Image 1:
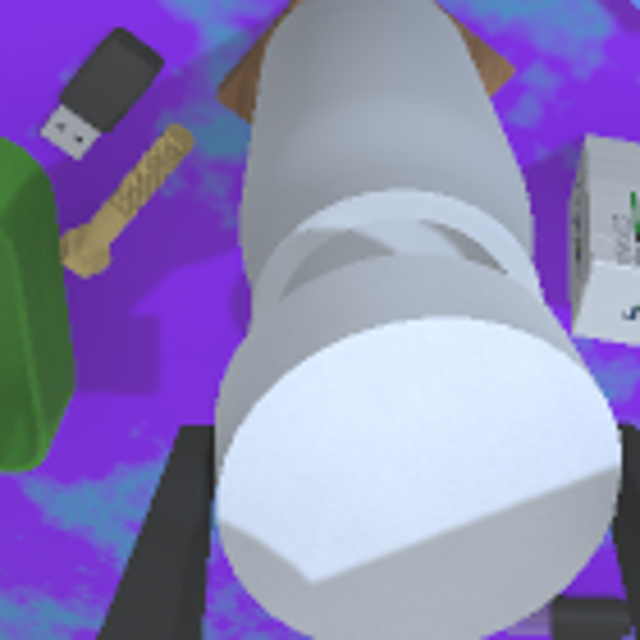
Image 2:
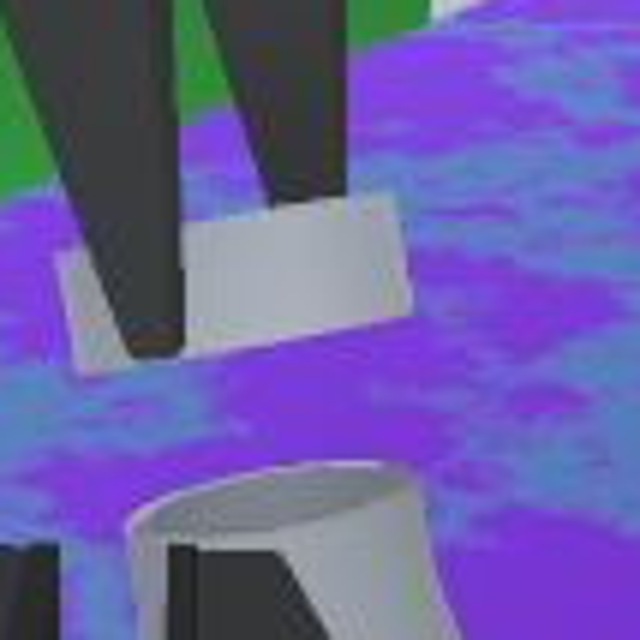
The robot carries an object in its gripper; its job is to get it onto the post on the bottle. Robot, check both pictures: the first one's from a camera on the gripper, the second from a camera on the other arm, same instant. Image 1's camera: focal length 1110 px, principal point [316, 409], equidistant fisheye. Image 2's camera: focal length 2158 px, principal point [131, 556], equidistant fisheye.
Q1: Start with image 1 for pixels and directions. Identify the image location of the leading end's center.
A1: [401, 424]

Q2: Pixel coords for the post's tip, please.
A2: [398, 328]

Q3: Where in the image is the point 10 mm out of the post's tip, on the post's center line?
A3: [403, 368]

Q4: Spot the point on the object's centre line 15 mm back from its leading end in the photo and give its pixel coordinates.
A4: [423, 497]

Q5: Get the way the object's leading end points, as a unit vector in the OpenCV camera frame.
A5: [-0.09, -0.52, 0.85]

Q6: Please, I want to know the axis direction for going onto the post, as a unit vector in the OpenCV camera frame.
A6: [0.00, -0.57, 0.82]

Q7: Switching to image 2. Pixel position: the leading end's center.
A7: [246, 344]

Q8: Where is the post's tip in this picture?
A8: [270, 496]

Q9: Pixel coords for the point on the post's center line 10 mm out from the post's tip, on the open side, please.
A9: [257, 423]

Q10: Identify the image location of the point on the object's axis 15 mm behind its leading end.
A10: [225, 231]

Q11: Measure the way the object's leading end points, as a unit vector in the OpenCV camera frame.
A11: [0.19, 0.98, 0.11]

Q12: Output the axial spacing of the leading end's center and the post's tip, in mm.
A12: 21 mm

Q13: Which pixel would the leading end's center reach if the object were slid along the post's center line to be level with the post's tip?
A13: [273, 498]

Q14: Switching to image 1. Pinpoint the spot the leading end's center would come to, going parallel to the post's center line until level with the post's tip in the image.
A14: [392, 334]

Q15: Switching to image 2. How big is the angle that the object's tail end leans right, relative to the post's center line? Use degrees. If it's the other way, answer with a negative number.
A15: -0.7

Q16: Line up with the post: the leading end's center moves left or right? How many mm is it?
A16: 0 mm

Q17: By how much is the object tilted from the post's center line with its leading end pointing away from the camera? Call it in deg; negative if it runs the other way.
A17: -6.2

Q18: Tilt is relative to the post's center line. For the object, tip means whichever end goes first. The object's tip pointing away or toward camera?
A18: toward
